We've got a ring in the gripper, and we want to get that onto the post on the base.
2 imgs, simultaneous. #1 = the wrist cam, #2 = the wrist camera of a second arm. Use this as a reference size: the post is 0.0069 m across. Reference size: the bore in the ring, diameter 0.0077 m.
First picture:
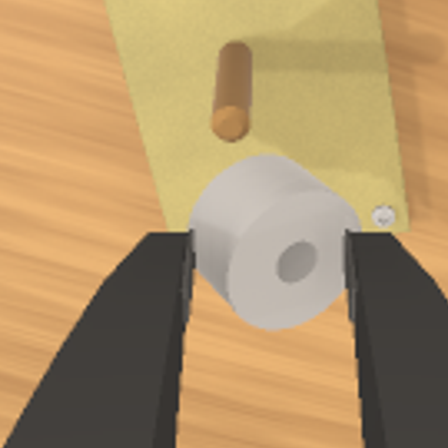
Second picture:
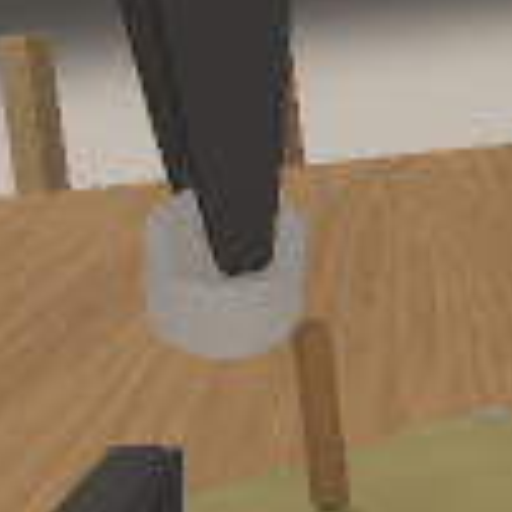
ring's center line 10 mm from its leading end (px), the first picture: [281, 248]
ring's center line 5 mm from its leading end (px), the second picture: [224, 280]
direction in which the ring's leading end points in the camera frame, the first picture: [-0.48, -0.47, 0.74]
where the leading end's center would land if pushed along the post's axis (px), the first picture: [252, 203]
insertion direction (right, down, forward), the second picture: [0.11, 0.99, 0.10]
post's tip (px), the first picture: [230, 128]
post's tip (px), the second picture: [310, 320]
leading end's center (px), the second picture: [224, 304]
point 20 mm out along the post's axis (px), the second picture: [297, 204]

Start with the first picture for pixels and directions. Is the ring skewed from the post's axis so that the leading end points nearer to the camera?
no

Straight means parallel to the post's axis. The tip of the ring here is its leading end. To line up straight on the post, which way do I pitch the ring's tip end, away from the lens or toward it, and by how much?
Toward the lens, 3.0°
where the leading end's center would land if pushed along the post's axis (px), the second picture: [229, 341]
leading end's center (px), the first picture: [252, 221]
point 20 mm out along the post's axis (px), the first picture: [226, 186]

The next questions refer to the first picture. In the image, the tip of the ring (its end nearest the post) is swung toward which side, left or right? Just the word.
left

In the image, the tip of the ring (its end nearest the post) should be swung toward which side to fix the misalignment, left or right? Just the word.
right

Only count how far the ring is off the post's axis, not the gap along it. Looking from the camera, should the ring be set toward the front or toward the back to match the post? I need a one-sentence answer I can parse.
It should be set toward the front.

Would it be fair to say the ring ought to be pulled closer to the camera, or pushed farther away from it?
pulled

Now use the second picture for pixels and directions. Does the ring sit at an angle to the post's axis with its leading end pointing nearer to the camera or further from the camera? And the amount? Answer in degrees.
further, 28.9°

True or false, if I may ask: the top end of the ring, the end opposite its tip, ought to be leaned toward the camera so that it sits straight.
False
